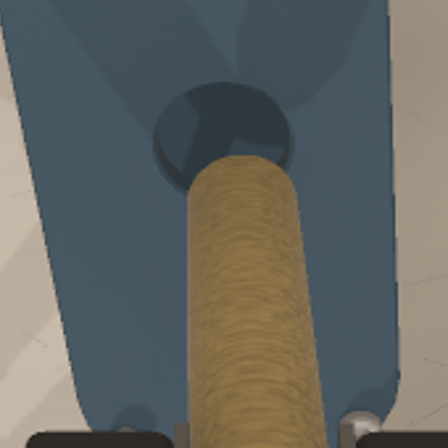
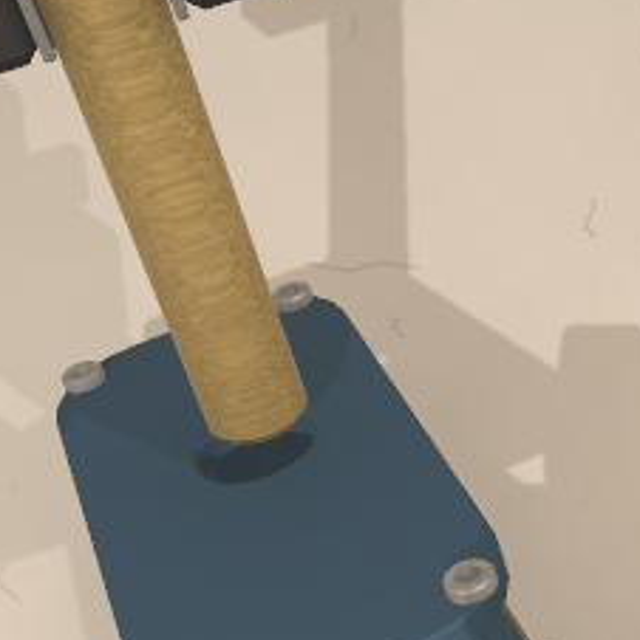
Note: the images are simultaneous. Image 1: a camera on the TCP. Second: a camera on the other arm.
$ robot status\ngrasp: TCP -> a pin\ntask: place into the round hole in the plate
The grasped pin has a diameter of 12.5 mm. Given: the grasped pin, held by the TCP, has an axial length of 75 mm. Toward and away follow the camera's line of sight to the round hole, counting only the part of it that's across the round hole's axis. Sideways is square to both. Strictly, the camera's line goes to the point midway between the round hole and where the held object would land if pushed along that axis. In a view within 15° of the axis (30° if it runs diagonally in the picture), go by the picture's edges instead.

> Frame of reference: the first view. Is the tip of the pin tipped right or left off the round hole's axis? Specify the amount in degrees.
left, 1°

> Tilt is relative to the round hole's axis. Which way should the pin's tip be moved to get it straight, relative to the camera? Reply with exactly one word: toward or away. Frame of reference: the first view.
toward

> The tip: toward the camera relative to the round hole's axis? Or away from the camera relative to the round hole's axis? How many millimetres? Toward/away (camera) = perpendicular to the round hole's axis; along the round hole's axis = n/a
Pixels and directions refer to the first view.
away, 4 mm

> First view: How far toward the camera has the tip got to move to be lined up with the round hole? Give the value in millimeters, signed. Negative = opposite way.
+4

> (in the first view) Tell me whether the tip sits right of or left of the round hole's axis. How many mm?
right, 2 mm

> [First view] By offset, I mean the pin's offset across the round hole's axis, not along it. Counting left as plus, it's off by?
-2 mm
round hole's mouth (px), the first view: [223, 145]
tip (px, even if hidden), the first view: [241, 197]
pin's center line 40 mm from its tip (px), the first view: [255, 413]
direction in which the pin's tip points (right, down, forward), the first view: [-0.02, -0.60, 0.80]
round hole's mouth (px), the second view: [255, 444]
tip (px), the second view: [262, 422]
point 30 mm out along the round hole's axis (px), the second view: [167, 232]
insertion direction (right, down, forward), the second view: [0.20, 0.74, 0.64]
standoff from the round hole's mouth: 5 mm
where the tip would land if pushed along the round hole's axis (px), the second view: [275, 454]
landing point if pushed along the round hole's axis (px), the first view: [241, 174]
